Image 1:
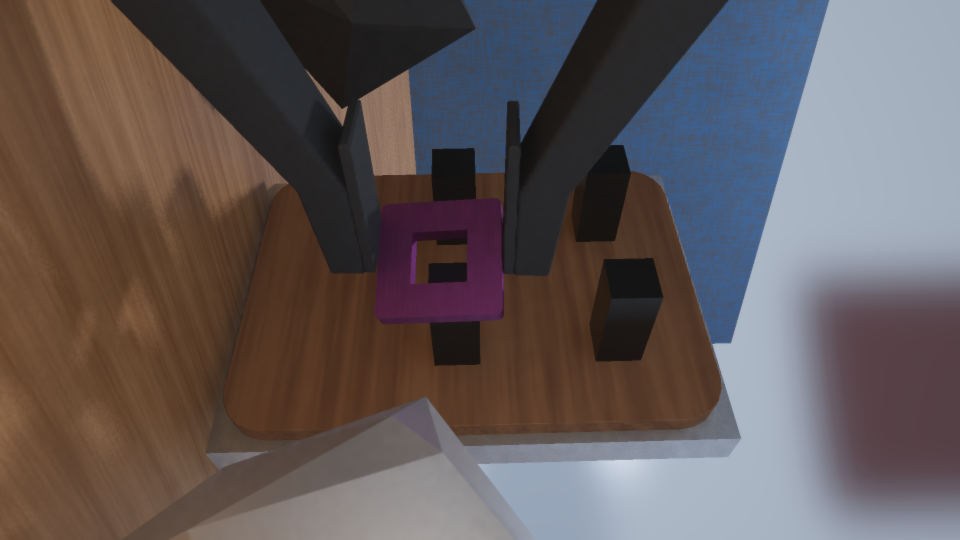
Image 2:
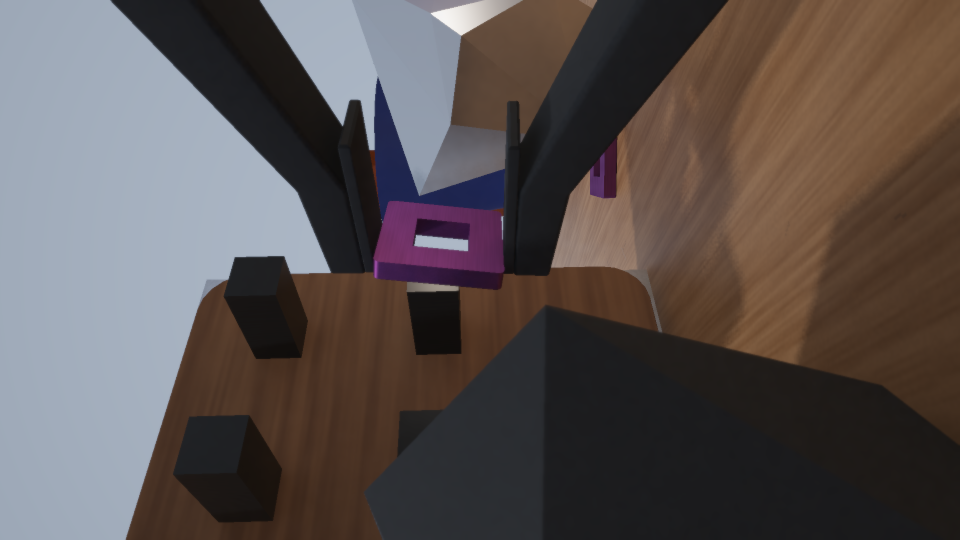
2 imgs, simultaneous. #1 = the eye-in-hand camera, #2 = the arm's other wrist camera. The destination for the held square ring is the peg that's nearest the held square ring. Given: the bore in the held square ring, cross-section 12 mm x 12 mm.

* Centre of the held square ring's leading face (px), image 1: x=442, y=264
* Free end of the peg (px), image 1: x=453, y=282
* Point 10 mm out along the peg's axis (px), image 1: x=452, y=253
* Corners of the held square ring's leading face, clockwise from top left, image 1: x=386, y=213, x=502, y=207, x=504, y=320, x=379, y=325
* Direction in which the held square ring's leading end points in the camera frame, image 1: [0.12, 0.38, 0.92]
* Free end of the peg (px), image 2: x=432, y=271
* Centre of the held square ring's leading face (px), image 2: x=440, y=251
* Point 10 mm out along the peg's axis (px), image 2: x=430, y=242
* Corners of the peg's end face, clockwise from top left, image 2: x=408, y=252, x=458, y=251, x=458, y=290, x=406, y=291
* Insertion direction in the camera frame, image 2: [0.00, 0.64, 0.77]
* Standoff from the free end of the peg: 0.0066 m
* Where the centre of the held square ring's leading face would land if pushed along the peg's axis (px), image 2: x=442, y=270
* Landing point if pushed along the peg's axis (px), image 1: x=444, y=283
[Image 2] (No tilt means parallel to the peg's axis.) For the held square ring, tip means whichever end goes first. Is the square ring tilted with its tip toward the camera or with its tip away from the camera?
It's tilted 16° with its tip toward the camera.
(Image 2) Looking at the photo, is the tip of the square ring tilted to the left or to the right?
To the left.
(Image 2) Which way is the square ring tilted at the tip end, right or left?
Left
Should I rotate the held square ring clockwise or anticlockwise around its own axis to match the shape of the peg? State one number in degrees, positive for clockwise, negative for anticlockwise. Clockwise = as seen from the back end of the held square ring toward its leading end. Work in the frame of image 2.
-3
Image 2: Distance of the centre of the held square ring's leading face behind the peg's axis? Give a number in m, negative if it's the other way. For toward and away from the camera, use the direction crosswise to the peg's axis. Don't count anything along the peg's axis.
0.0001
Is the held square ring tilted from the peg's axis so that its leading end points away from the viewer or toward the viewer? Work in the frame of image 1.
Away
